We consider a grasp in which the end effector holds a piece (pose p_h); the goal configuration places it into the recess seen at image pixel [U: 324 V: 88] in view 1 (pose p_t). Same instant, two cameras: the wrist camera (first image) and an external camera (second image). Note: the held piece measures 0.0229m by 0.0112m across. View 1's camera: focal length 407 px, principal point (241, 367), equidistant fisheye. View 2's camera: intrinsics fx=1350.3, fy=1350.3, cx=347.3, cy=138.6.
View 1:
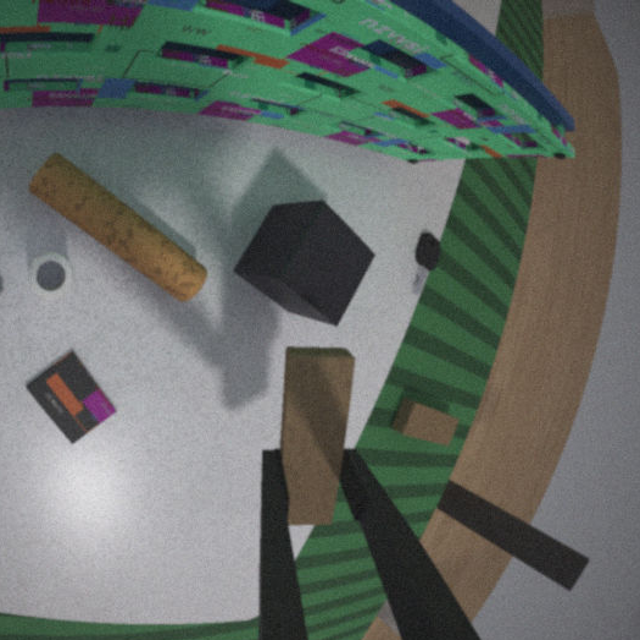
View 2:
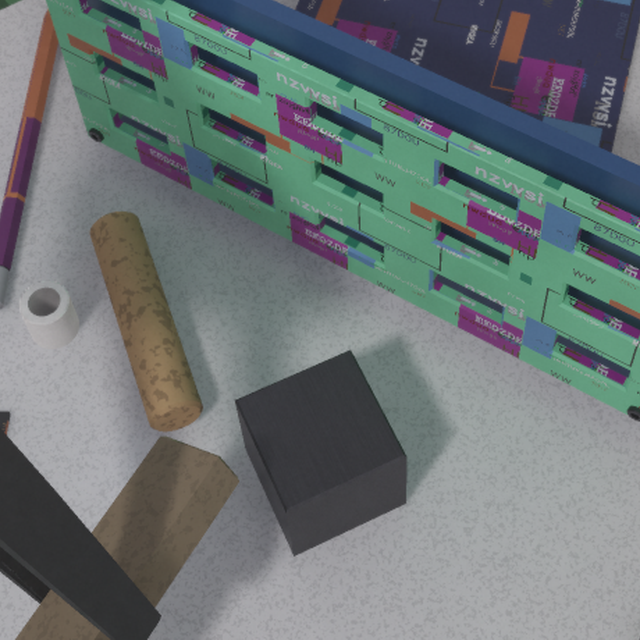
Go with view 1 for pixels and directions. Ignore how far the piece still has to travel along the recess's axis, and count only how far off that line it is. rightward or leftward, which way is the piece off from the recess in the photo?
rightward
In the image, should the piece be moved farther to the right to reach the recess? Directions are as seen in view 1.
No
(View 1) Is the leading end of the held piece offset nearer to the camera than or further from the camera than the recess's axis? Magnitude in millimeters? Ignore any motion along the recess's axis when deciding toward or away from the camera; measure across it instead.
further, 10.9 mm
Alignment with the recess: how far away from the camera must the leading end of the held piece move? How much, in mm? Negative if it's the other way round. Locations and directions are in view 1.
-10.9
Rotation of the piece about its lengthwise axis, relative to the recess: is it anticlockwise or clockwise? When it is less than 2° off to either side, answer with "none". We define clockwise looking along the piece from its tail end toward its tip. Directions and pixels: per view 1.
anticlockwise
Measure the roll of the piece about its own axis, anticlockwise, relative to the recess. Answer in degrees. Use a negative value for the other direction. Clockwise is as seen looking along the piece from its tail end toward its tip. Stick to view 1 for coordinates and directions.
28
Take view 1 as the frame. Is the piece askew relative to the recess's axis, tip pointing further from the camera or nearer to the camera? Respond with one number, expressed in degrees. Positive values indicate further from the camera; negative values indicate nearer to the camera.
-1
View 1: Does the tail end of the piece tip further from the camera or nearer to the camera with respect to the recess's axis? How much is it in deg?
further, 1°
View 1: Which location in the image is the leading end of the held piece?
(320, 350)
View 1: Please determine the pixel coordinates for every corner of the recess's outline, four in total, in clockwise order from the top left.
(282, 84), (305, 73), (364, 93), (340, 101)
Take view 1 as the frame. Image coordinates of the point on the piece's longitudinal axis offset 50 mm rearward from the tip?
(308, 473)
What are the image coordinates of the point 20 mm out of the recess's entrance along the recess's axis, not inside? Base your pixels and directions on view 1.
(324, 146)
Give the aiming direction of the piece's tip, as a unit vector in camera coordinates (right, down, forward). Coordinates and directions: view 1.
[0.02, -0.95, -0.31]
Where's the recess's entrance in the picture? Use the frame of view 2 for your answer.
(347, 188)
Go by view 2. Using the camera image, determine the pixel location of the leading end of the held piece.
(201, 456)
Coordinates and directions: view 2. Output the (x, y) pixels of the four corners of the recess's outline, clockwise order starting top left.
(312, 160), (381, 194), (382, 216), (314, 182)
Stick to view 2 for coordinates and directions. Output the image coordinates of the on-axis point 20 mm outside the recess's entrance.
(310, 239)
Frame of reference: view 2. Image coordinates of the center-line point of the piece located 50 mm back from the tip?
(85, 623)
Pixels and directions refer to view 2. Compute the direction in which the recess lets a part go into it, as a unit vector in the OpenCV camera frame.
[0.52, -0.70, 0.48]
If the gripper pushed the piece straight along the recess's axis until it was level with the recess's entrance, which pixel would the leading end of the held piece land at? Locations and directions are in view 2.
(370, 214)
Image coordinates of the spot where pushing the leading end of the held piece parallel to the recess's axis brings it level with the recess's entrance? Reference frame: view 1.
(327, 99)
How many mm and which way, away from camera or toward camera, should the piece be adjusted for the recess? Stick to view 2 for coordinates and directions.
4.7 mm toward the camera.
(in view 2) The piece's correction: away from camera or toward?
Toward the camera.
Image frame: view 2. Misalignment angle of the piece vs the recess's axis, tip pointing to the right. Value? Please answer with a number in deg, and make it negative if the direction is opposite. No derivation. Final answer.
0
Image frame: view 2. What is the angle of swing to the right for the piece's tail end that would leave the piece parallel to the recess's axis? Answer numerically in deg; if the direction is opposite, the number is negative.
0
